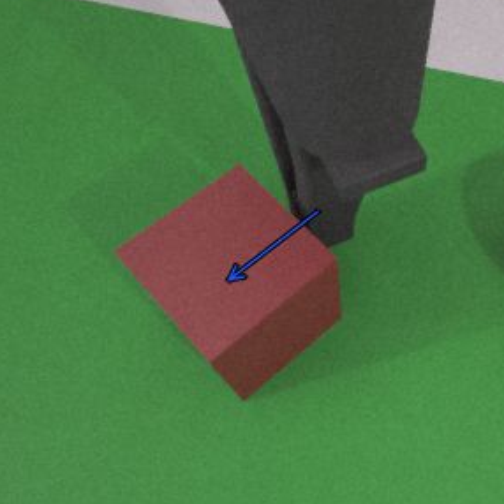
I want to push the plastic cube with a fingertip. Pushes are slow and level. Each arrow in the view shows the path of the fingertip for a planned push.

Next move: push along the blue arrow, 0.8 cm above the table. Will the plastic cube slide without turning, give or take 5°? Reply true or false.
false
